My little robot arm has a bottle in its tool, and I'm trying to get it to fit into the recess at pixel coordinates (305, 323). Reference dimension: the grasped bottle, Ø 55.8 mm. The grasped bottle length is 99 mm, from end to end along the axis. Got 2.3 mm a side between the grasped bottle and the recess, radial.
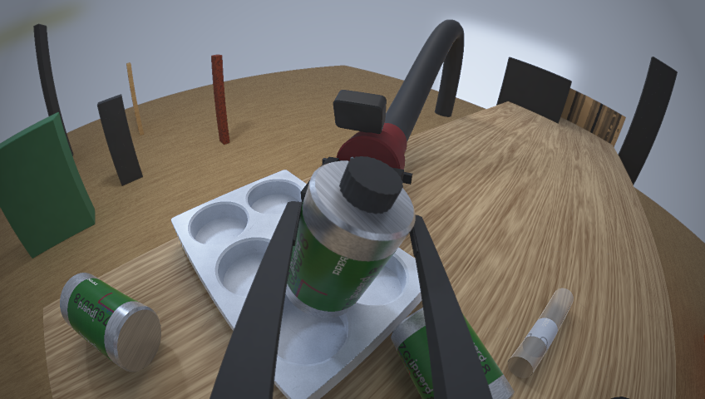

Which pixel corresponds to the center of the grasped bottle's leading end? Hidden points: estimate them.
(320,283)
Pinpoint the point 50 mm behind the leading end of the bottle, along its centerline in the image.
(342,240)
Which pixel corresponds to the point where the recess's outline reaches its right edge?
(348,321)
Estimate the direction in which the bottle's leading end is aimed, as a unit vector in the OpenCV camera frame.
[-0.34, 0.72, 0.61]
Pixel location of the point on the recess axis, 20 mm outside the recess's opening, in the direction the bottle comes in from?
(303,309)
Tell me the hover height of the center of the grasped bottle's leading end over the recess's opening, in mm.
14.3 mm
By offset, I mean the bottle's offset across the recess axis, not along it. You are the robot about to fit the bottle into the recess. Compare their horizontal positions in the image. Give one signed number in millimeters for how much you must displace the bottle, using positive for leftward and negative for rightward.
+12.1 mm
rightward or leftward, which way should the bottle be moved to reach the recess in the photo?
leftward
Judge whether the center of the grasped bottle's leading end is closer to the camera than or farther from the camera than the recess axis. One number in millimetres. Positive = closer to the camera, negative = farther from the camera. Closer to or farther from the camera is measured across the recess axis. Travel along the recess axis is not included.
-24.3
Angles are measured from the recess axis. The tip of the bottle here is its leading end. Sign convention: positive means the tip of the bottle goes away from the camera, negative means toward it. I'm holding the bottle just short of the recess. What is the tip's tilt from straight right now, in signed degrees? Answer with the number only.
5
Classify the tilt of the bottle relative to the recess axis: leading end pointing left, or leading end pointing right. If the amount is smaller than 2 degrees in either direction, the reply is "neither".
left
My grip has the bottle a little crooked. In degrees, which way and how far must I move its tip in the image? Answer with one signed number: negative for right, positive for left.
-14°
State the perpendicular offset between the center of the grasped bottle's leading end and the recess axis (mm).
27.2 mm
